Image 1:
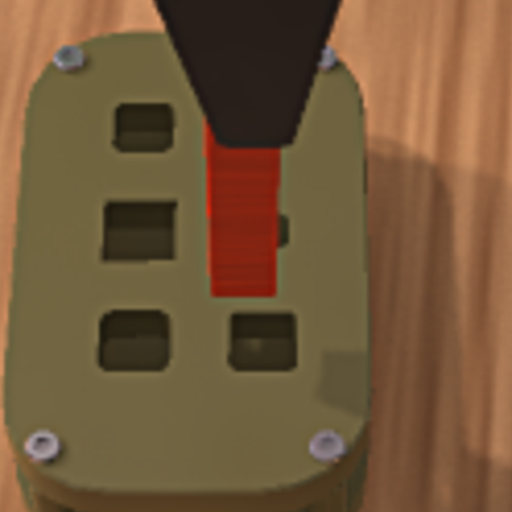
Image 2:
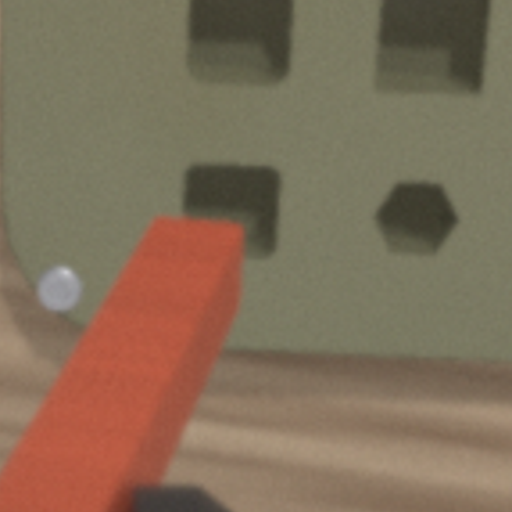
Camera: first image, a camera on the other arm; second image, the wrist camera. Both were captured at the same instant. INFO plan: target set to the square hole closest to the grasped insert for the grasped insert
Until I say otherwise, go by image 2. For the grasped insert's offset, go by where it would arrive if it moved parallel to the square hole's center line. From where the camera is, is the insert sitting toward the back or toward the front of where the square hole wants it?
front

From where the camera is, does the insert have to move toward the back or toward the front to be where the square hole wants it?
back

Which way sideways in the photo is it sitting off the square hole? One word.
left

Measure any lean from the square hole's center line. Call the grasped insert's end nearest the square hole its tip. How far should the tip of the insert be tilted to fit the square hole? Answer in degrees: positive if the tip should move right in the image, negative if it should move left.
-9°
